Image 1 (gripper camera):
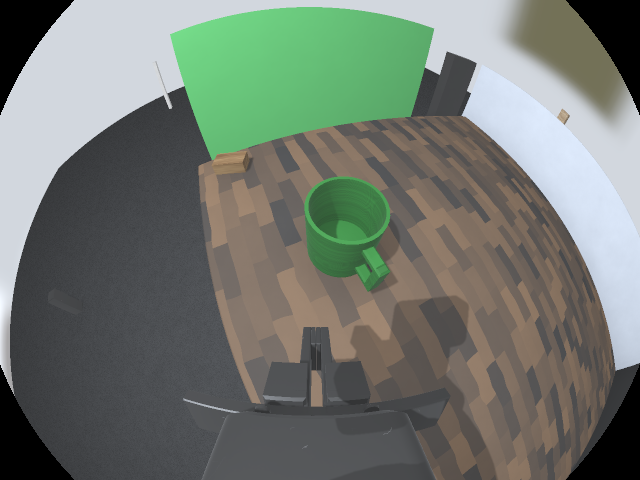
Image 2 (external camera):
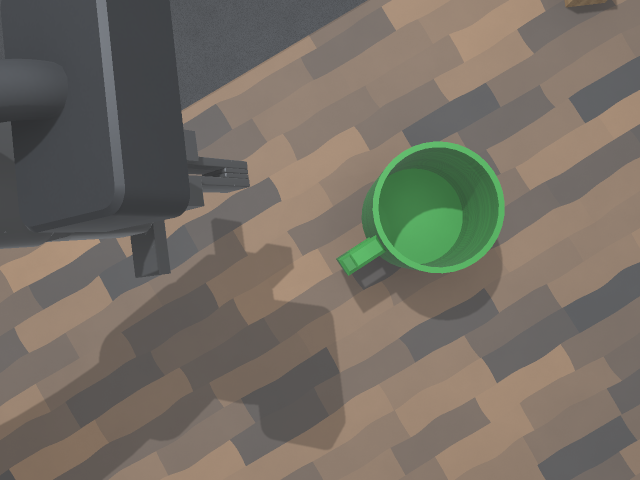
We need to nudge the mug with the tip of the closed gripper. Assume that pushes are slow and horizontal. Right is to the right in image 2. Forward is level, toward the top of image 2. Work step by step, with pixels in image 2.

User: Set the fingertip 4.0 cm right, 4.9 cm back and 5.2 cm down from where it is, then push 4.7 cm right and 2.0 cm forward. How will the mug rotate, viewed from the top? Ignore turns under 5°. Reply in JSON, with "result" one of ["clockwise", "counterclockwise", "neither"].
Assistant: Center of mass: (415, 217)
Path: (311, 263) to (382, 233)
Looking along the push, its line passes 0.1 cm right of the center of mass.
That leaves almost no lever to turn it.
Answer: {"result": "neither"}
